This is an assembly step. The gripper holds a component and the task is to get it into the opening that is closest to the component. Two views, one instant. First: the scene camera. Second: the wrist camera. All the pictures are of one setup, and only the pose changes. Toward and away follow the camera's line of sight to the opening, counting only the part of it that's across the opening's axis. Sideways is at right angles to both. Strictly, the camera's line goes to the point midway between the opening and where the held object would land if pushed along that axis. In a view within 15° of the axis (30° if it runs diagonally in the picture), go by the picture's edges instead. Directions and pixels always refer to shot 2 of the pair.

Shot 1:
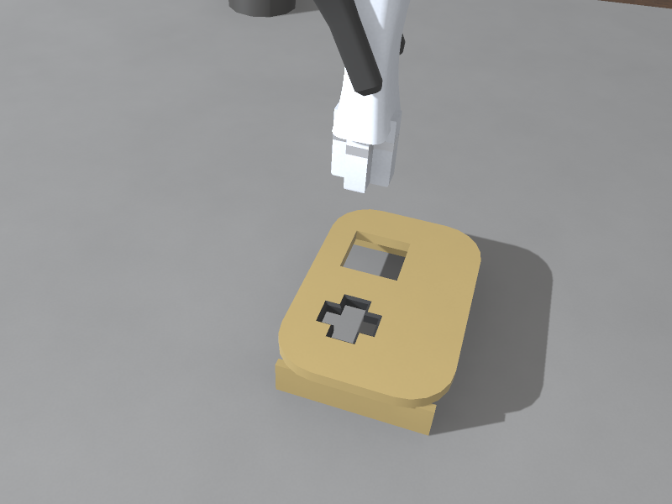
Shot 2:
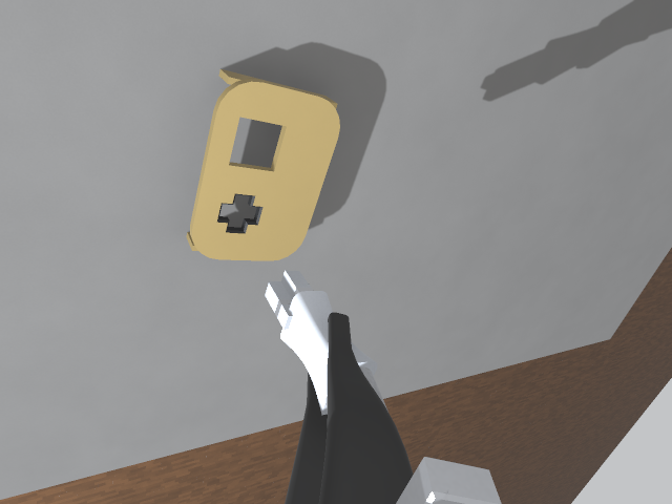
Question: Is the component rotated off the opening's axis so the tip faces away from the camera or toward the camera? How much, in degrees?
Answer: 0.0°
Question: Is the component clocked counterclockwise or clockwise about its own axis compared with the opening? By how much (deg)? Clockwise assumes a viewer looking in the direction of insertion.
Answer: 0.0°
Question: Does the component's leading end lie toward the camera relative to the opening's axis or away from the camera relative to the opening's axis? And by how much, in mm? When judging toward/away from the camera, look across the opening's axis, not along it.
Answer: 0.0 mm
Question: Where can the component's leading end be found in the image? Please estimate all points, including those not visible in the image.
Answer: (285, 287)

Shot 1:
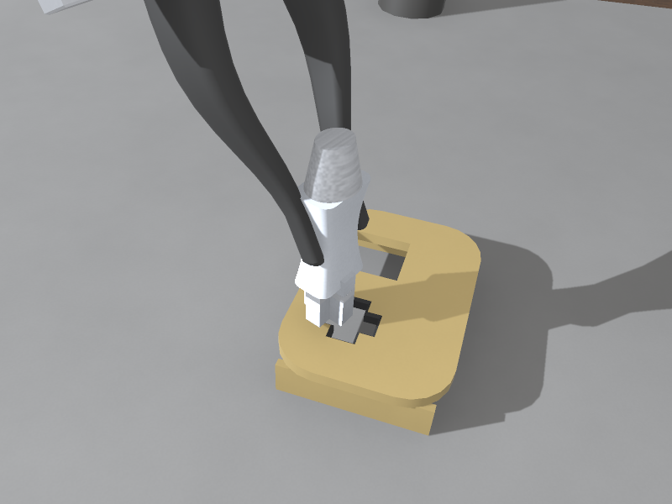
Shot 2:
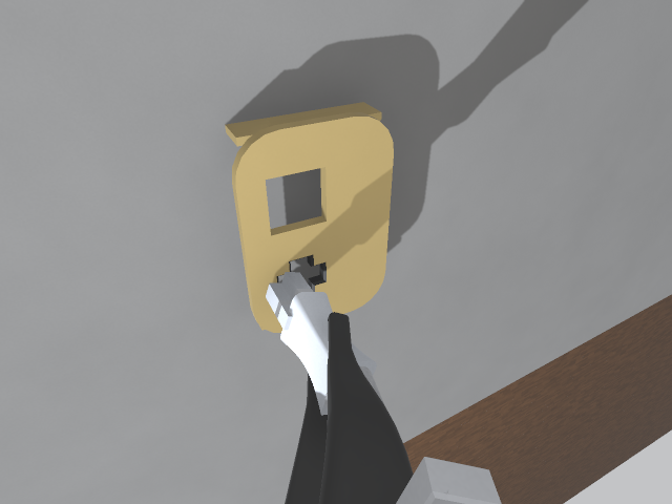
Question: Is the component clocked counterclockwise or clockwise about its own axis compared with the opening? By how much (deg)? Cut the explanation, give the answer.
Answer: clockwise, 20.2°
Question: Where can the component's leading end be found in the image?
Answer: (286, 289)
